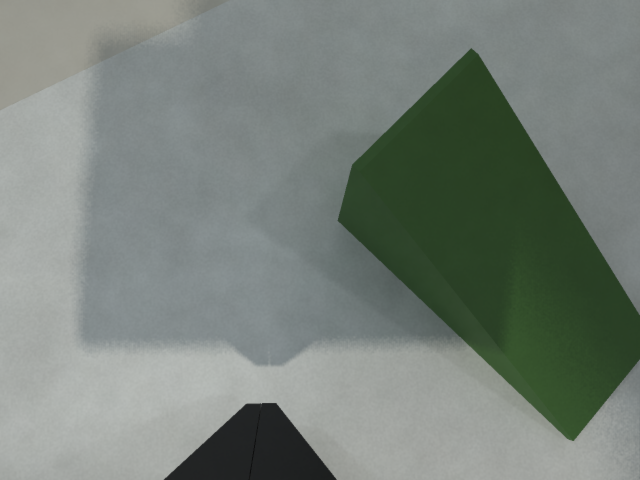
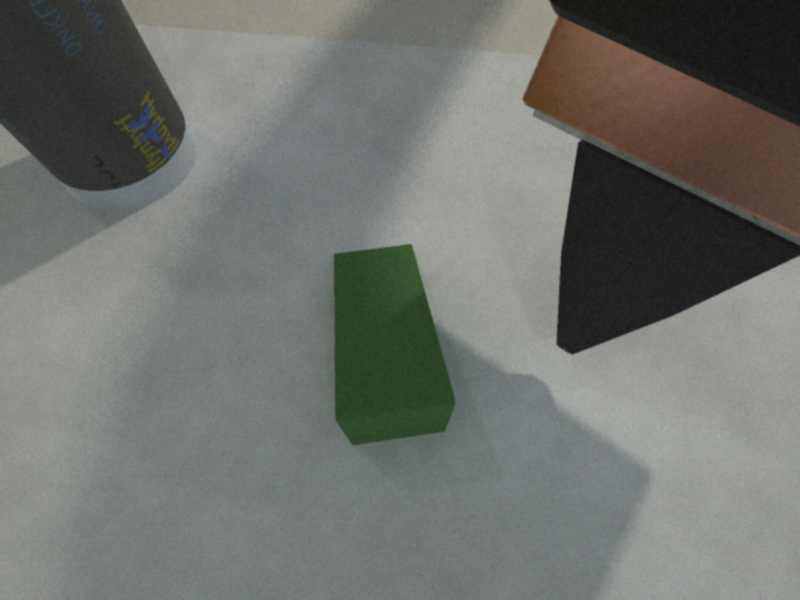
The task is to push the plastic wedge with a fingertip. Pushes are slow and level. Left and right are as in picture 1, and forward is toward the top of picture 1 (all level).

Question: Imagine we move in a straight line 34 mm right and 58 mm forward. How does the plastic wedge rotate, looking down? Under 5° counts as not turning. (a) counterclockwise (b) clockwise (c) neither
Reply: b
